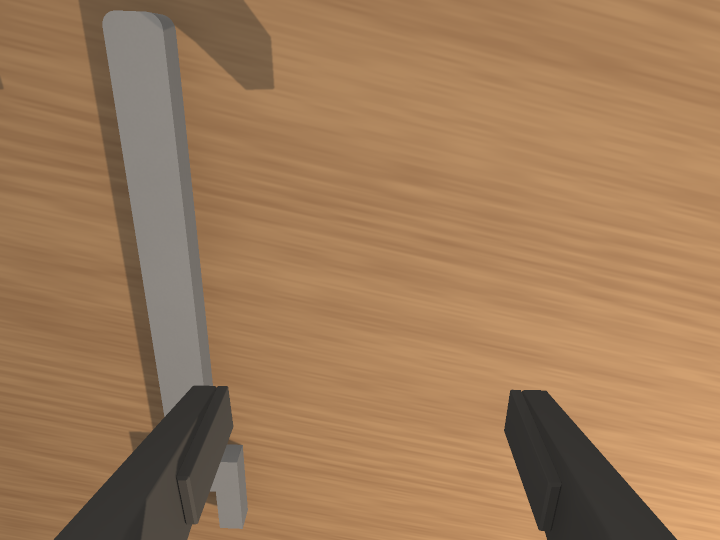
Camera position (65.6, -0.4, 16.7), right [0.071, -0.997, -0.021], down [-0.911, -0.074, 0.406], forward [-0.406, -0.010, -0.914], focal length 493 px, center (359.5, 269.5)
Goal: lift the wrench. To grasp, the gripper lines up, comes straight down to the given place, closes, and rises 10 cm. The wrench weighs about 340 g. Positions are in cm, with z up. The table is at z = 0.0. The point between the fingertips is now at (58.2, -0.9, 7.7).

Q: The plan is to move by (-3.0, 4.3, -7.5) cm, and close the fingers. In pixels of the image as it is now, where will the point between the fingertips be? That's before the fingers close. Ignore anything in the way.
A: (254, 335)

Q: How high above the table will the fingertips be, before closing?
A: 0.2 cm

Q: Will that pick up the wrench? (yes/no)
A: no

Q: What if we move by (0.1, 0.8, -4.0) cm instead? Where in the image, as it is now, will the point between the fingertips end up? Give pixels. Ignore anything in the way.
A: (344, 317)

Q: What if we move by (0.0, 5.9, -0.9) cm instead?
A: (127, 367)

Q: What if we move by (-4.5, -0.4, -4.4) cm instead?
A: (369, 428)

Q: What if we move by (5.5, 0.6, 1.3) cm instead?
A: (359, 185)
